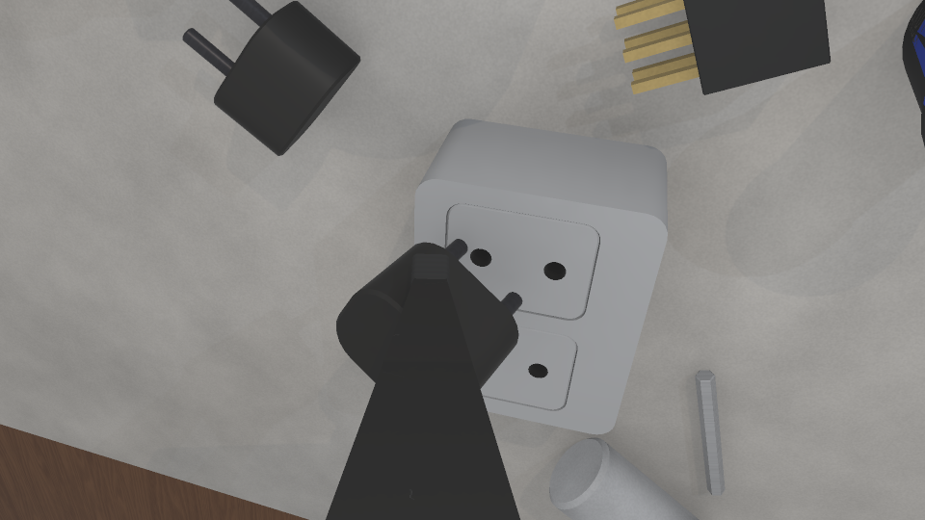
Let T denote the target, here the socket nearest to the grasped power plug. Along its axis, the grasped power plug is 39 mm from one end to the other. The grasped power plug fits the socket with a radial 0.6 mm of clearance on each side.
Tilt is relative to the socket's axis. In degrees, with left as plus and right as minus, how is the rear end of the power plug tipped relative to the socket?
+18°
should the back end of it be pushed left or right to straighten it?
right
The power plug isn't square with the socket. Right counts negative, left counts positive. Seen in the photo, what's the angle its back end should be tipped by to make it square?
-18°
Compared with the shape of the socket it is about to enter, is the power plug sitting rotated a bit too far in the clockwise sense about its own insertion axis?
Yes
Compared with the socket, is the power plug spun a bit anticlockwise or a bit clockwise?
clockwise
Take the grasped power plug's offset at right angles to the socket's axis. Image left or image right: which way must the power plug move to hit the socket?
Image right
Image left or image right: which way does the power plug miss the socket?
Image left
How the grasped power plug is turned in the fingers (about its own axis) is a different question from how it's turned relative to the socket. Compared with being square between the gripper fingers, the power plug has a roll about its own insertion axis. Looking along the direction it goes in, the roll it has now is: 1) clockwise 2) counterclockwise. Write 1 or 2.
1
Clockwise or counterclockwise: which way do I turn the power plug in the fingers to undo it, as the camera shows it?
counterclockwise
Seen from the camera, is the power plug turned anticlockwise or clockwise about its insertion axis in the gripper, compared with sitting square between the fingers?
Clockwise
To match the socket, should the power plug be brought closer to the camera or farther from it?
Closer
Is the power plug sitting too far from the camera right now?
Yes
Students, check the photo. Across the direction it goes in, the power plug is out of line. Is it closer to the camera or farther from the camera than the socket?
Farther
